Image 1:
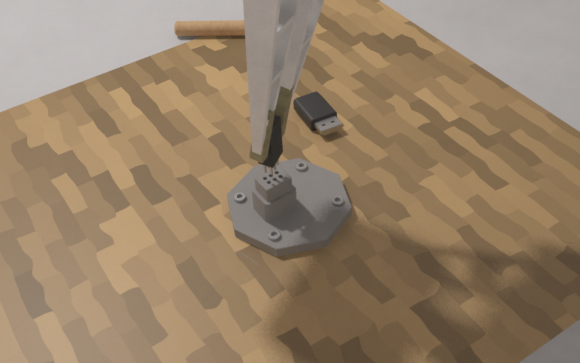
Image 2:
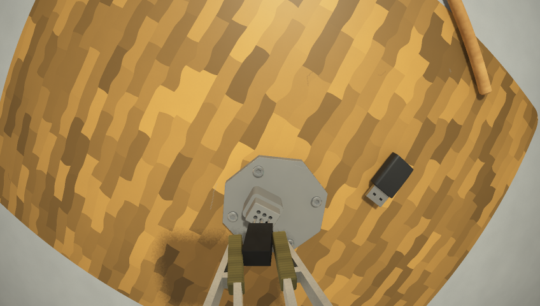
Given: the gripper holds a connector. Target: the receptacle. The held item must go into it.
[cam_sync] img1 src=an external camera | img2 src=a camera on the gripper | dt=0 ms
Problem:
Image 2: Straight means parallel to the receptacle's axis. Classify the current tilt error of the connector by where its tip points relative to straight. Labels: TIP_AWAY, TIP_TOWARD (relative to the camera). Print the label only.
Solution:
TIP_TOWARD
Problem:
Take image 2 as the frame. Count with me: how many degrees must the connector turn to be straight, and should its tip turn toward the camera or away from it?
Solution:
2 degrees, away from the camera.
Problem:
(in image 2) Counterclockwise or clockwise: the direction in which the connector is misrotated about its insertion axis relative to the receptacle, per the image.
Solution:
counterclockwise
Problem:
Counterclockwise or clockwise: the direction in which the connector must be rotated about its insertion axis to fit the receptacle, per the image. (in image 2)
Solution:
clockwise
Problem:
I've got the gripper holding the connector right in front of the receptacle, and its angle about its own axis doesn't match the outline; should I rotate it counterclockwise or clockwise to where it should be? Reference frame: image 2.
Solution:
Rotate it 31° clockwise.
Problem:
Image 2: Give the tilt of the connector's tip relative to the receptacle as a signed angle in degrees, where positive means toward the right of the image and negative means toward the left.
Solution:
+5°
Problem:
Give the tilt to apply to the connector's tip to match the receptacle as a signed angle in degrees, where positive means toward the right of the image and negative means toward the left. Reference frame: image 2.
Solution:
-5°
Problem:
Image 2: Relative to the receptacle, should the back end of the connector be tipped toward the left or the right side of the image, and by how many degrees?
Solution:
Toward the right side, 5 degrees
